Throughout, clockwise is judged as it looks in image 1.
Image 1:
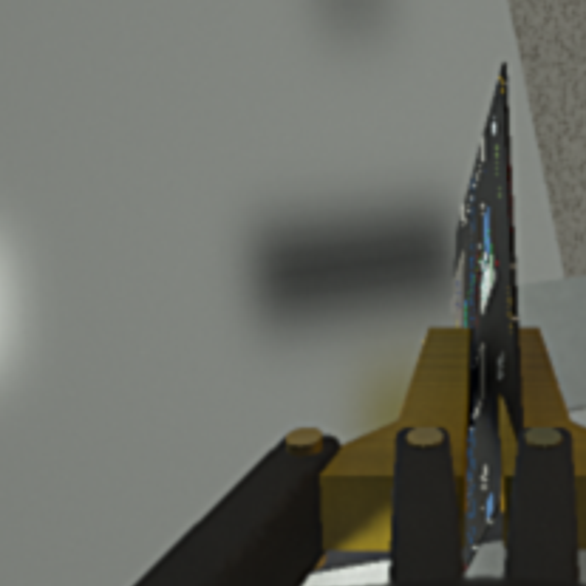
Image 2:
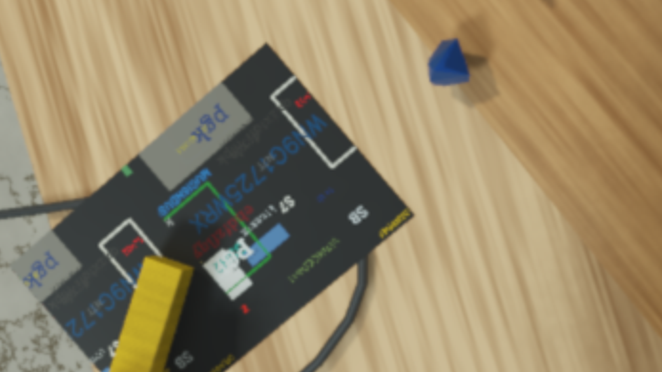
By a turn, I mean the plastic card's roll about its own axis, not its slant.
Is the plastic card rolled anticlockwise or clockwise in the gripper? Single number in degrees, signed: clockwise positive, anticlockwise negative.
+12
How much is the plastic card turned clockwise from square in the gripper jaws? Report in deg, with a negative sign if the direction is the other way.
+12
